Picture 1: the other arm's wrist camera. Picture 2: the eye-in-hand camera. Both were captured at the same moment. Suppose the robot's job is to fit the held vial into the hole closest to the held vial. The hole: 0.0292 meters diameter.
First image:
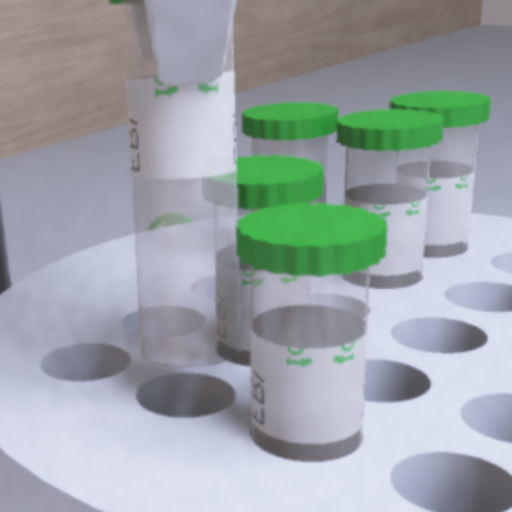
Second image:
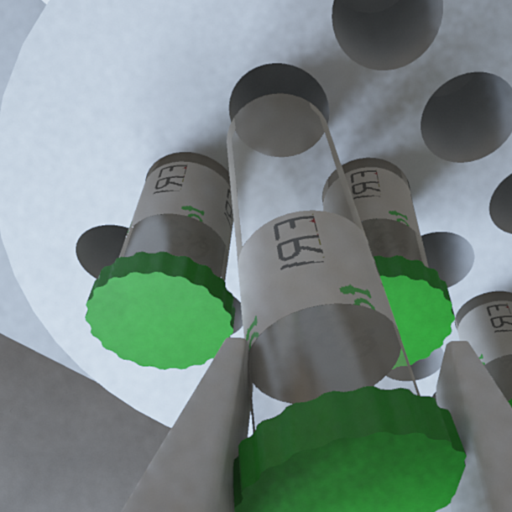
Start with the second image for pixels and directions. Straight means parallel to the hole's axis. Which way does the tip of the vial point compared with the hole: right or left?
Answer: Left
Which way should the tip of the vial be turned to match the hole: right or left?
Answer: Right
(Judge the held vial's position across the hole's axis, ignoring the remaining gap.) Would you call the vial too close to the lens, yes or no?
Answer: No
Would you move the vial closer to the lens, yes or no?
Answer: Yes
